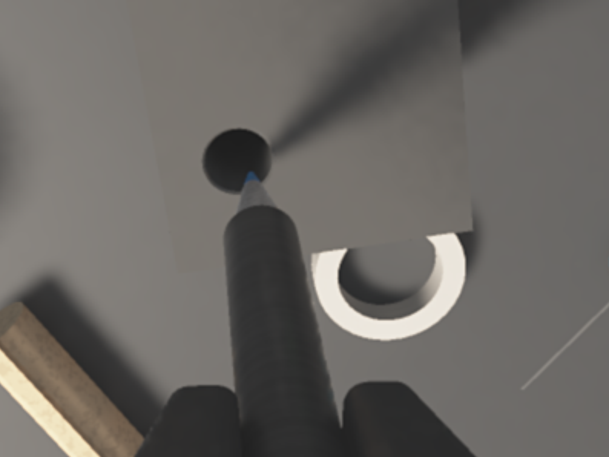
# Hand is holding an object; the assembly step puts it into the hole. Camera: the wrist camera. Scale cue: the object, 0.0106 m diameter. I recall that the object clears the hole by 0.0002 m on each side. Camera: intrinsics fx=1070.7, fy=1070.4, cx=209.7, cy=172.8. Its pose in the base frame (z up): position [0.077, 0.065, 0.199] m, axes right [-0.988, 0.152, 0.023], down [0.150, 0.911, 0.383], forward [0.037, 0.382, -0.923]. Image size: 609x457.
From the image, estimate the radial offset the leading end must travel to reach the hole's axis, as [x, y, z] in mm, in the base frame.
[1.7, -2.0, 0.0]
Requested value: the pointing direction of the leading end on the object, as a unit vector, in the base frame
[0.00, 0.00, -1.00]
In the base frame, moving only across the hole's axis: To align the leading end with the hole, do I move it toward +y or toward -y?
-y
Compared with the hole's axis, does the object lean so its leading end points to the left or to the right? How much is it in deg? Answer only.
0°
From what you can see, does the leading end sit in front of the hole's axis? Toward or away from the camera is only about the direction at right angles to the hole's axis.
no
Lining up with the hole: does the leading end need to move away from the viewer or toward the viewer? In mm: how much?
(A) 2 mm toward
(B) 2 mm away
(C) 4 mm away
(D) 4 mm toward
A
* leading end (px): (251, 174)
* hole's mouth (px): (238, 161)
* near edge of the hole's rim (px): (234, 129)
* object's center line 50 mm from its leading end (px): (275, 339)
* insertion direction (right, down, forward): [-0.02, -0.38, 0.92]
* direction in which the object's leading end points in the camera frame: [-0.02, -0.39, 0.92]
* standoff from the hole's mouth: 2 mm
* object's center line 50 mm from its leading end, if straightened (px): (275, 338)
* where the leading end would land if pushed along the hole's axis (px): (250, 170)
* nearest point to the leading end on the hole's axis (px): (239, 165)
